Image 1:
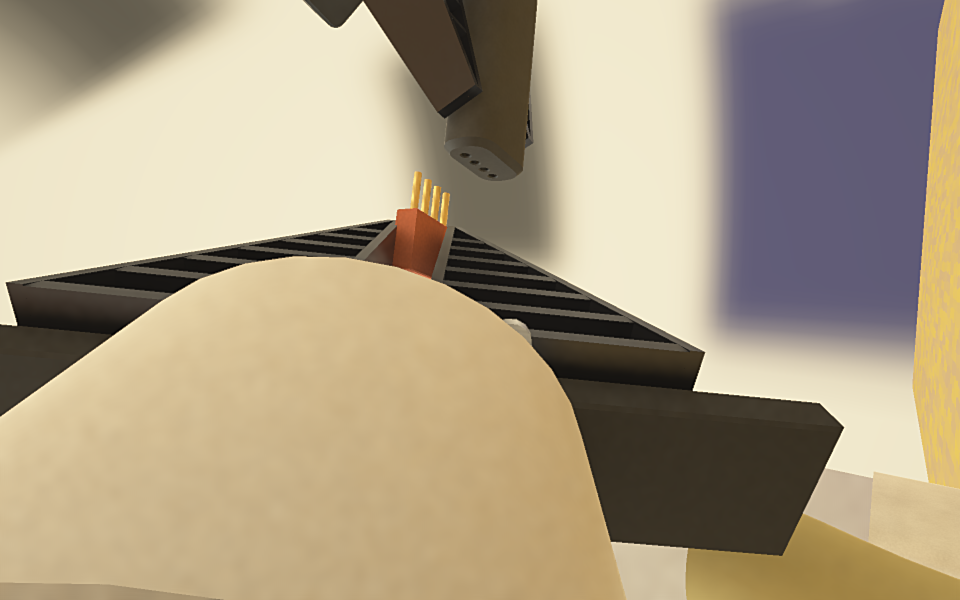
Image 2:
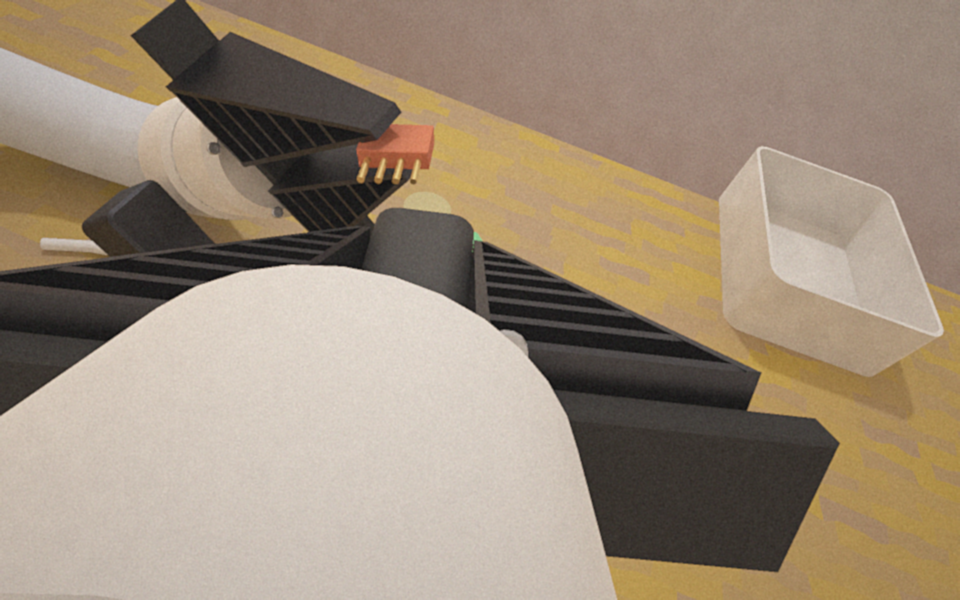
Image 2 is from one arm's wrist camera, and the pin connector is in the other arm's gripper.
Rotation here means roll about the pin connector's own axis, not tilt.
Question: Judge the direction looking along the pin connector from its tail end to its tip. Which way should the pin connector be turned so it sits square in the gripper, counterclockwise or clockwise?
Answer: Clockwise
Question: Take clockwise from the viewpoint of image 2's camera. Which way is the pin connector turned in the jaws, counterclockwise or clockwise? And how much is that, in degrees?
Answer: Clockwise, 28.3°
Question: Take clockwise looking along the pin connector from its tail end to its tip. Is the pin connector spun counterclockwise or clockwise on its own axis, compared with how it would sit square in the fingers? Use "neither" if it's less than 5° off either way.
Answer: Counterclockwise
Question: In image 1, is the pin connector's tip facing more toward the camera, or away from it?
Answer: Away
